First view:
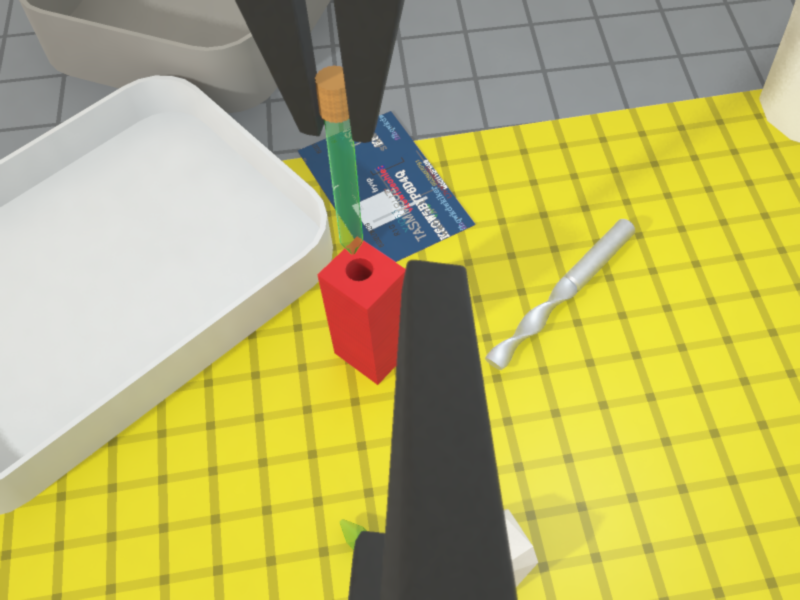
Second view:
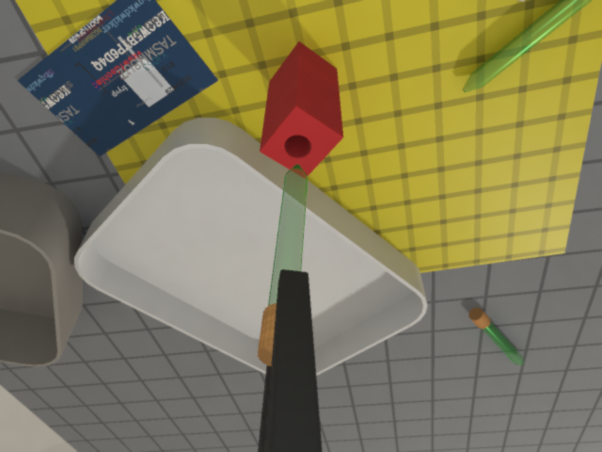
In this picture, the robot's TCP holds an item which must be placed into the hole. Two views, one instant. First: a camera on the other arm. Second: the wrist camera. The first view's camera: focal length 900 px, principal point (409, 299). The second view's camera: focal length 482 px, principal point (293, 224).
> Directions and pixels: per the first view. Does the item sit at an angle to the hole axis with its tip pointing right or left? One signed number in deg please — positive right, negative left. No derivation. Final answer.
-1
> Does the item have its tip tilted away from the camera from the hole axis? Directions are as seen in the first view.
no
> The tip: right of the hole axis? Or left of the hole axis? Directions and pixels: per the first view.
left
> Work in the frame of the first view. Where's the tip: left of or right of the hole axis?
left
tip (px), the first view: (352, 252)
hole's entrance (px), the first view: (359, 269)
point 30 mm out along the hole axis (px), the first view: (352, 221)
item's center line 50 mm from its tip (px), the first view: (342, 158)
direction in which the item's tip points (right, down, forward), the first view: [0.02, 0.57, 0.82]
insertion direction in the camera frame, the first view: [0.04, 0.54, 0.84]
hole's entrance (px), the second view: (297, 147)
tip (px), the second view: (297, 166)
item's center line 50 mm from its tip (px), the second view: (288, 260)
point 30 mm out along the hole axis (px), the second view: (295, 194)
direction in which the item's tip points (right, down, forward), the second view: [0.06, -0.66, 0.75]
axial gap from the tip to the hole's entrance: 11 mm
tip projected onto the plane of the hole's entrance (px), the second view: (297, 150)
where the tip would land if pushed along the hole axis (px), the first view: (355, 269)
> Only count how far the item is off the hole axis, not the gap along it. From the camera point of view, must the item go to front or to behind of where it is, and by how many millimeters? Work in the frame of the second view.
To front, 1 mm
